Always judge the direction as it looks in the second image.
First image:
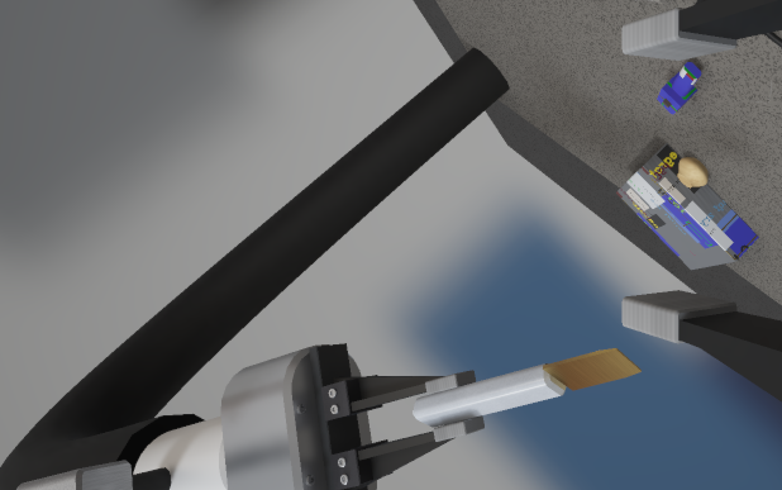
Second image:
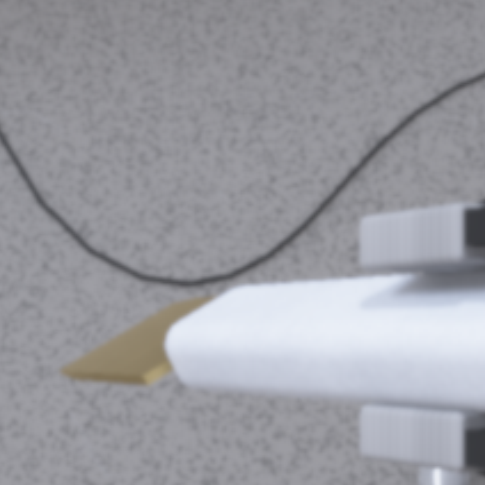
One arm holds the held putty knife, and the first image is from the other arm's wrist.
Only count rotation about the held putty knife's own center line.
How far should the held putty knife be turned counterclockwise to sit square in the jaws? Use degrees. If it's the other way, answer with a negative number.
-28.7
